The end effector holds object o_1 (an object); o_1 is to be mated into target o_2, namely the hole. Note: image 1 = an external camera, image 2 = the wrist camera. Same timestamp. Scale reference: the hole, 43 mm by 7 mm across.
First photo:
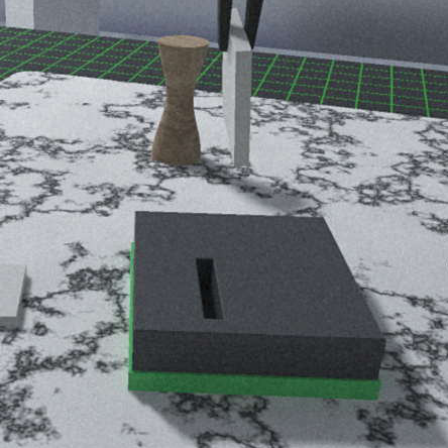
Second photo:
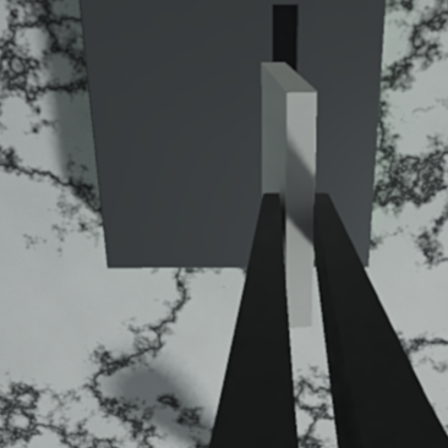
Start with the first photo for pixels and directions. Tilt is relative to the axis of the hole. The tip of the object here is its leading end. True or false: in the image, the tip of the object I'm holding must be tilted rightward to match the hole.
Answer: False

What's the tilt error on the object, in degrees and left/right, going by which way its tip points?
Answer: 5° right

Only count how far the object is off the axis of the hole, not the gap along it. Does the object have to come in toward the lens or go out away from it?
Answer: in

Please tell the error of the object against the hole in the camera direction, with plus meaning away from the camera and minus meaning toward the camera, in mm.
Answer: +2 mm

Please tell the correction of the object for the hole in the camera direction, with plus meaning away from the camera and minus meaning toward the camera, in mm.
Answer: -2 mm

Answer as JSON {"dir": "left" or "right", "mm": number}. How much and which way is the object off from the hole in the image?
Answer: {"dir": "right", "mm": 4}

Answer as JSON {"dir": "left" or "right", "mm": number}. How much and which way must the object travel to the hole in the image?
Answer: {"dir": "left", "mm": 4}

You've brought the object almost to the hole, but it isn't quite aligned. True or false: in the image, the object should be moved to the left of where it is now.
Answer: True

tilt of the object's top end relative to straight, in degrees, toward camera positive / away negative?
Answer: +8°
